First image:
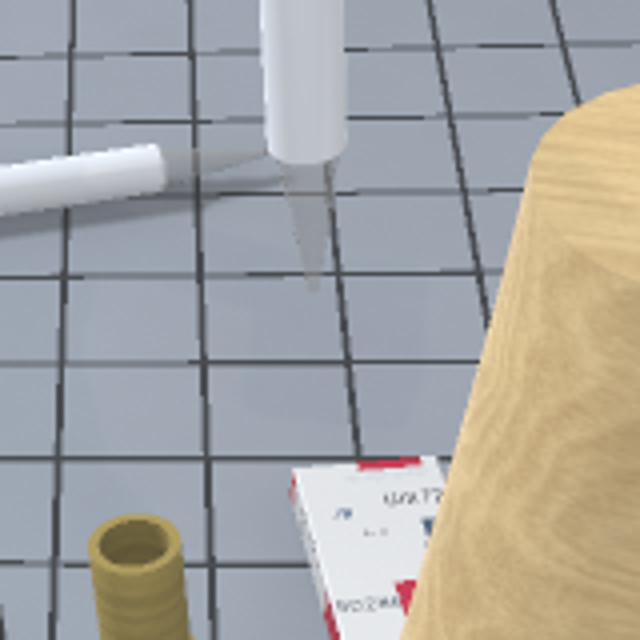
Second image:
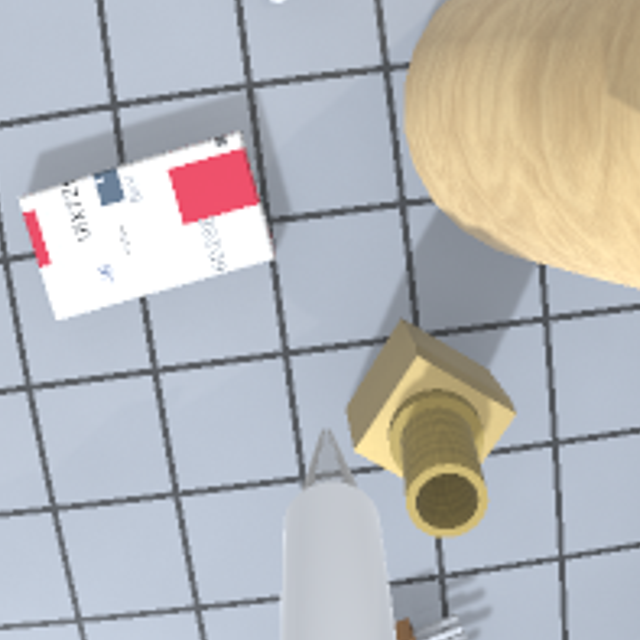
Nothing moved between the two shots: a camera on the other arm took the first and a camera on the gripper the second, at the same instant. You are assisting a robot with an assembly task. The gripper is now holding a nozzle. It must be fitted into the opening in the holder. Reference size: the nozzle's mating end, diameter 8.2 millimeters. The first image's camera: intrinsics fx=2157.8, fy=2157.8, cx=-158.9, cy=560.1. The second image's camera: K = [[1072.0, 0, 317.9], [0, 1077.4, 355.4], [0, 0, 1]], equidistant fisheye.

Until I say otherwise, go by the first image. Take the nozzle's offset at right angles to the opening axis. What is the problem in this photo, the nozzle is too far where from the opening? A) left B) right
B
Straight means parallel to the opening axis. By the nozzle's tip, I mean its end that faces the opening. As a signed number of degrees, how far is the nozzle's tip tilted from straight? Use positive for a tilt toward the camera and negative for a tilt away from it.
-3°
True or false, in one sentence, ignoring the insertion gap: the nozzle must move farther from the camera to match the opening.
False, it must not move farther from the camera.
